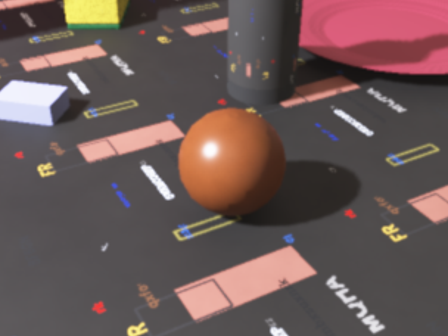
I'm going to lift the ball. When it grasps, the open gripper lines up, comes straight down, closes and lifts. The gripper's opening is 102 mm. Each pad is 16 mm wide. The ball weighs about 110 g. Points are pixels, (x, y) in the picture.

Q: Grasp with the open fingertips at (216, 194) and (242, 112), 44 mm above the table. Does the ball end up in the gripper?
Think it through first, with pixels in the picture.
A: Way in: clear.
The fingers overlap it by 27 mm from their tips.
Width at the pads: 68 mm
Once gripped, the pads press on it about 10° from head-on.
Weight: about 110 g
Center of mass: (232, 162), 2 mm horizontally from the middle of where it's gripped
The pads can hold that.
Answer: Yes
